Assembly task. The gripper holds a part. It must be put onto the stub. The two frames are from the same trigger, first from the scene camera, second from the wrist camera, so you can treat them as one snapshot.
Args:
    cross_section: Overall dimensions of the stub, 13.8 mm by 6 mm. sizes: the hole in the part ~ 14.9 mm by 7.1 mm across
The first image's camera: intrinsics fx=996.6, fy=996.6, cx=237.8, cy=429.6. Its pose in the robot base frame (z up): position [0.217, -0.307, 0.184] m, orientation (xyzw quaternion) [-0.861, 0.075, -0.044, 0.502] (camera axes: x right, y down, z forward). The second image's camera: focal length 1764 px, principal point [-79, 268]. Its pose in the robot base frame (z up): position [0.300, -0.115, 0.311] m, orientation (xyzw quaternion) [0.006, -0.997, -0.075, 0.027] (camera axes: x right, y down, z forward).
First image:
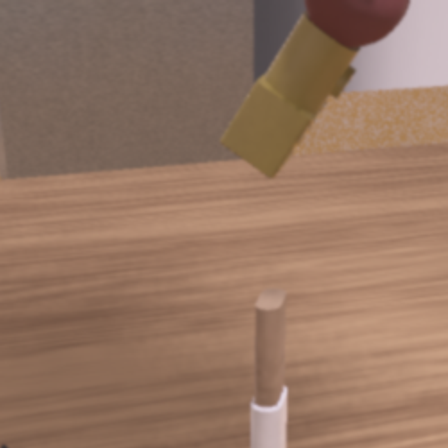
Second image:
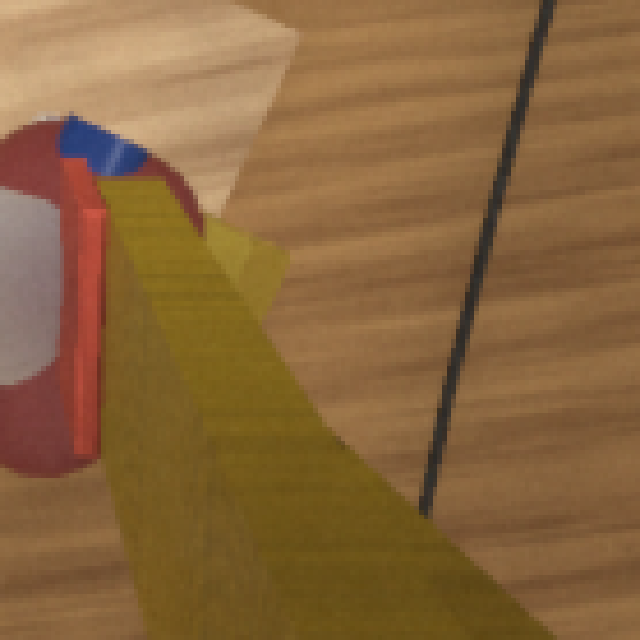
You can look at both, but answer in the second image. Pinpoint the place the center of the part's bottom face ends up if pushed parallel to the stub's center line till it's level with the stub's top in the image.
[136, 271]

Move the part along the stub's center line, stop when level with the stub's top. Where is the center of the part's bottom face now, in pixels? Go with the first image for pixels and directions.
[255, 288]

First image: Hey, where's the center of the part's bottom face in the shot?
[256, 150]

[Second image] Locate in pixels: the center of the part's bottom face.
[190, 320]

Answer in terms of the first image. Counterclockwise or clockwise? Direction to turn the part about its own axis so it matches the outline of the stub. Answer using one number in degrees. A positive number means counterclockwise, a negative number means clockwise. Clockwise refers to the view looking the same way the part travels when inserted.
1

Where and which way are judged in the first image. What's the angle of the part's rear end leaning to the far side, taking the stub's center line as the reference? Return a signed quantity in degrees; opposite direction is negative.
-7

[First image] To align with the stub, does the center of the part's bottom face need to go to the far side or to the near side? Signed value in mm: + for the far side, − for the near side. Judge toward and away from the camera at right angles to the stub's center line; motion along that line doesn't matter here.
-6.3

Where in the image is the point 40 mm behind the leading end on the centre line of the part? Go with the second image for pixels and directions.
[50, 297]

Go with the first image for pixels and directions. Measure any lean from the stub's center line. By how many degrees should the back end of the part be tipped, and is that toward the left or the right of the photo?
31°, toward the left.

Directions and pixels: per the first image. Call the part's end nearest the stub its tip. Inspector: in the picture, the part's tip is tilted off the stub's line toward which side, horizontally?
Left

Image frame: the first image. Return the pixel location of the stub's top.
[271, 298]

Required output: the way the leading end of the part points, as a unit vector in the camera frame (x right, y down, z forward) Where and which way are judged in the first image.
[-0.52, 0.68, 0.51]

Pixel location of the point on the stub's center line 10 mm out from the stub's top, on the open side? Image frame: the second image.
[131, 226]

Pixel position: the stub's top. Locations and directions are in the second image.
[117, 216]

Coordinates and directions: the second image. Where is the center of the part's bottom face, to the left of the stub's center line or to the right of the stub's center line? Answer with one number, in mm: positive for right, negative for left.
2.5

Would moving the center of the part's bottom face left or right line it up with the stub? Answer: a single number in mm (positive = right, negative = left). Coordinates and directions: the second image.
-2.5
